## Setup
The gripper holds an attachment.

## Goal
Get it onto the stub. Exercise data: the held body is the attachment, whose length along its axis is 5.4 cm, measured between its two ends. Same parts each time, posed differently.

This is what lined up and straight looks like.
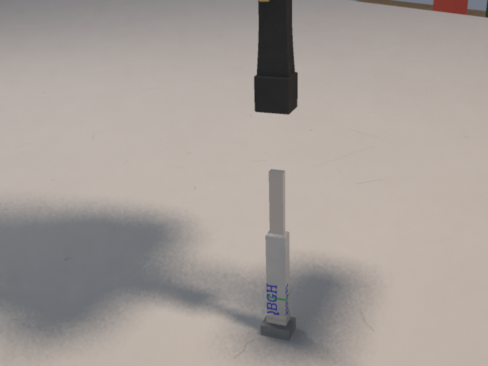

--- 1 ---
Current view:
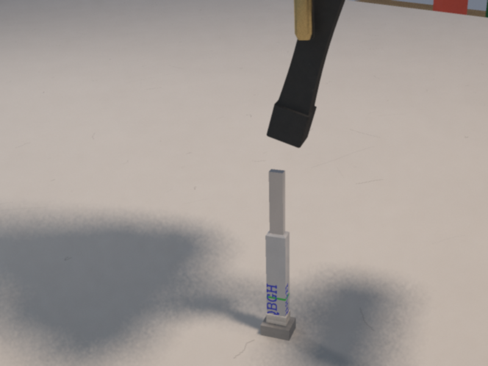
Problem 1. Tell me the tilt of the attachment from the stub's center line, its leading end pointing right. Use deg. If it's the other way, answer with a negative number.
-13.9

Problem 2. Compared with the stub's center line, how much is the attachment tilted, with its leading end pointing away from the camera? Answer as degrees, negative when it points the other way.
+10.4

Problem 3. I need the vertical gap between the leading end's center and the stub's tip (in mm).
13.4 mm

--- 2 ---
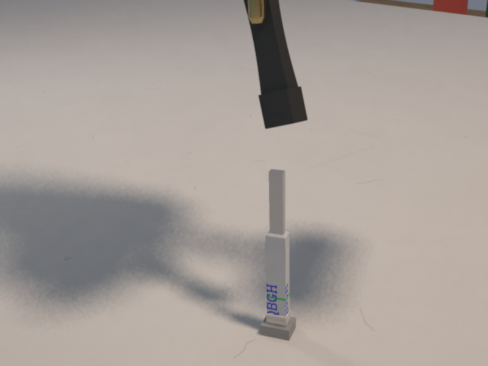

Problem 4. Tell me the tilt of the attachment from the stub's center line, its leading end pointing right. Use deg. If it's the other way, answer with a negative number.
+11.1

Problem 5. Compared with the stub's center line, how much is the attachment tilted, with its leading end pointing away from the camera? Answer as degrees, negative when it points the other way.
-16.7

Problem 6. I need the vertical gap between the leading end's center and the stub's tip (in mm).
15.7 mm

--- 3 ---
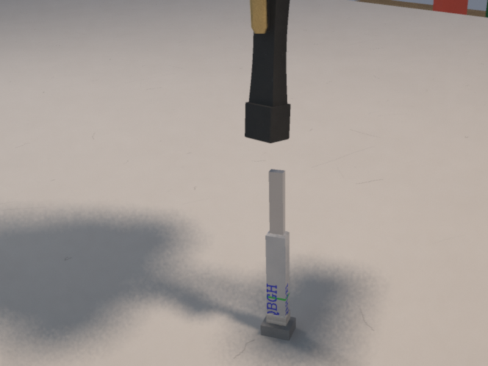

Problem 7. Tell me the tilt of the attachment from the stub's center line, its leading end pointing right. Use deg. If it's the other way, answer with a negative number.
-2.6

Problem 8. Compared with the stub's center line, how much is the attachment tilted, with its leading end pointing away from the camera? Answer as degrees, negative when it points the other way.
-5.1

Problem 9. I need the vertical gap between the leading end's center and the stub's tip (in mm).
13.1 mm

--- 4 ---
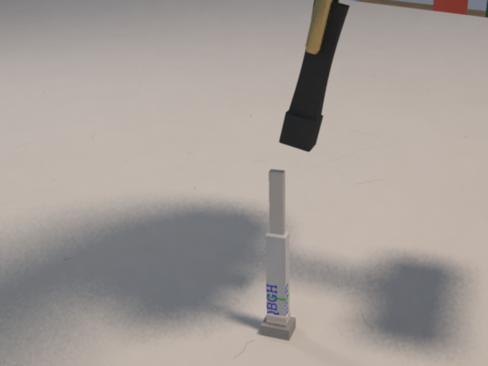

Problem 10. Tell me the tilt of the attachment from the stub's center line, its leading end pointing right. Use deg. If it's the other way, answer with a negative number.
-12.6

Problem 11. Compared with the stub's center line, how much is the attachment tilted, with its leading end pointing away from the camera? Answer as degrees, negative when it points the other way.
+3.2

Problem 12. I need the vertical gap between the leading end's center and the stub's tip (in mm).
3.2 mm

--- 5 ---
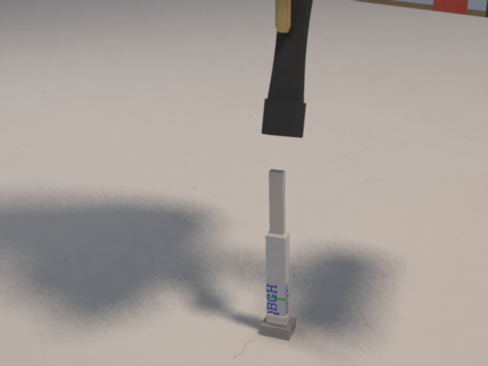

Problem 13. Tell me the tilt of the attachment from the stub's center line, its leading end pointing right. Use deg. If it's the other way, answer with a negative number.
-6.1

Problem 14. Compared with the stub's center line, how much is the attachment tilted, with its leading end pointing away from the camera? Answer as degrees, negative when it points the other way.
-19.7

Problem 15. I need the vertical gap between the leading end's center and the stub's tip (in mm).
13.4 mm

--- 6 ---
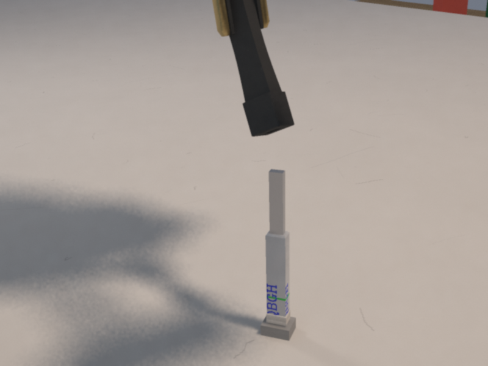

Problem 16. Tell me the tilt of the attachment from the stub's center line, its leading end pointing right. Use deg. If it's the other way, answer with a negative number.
+15.4

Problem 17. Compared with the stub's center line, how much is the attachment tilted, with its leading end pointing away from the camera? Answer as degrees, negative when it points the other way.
-25.3

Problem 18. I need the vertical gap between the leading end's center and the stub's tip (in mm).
15.2 mm

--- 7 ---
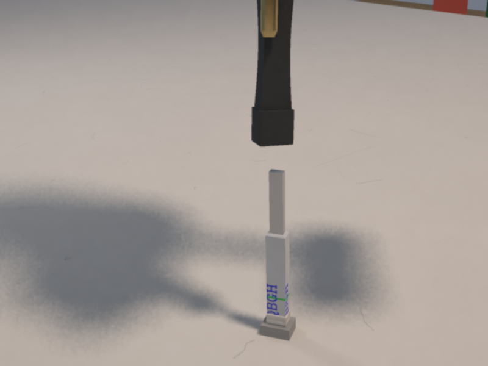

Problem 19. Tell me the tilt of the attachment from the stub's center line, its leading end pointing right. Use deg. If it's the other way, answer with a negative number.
-1.8

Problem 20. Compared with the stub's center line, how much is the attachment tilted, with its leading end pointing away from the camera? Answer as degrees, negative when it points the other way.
-6.1

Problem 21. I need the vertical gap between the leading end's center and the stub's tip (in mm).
10.6 mm
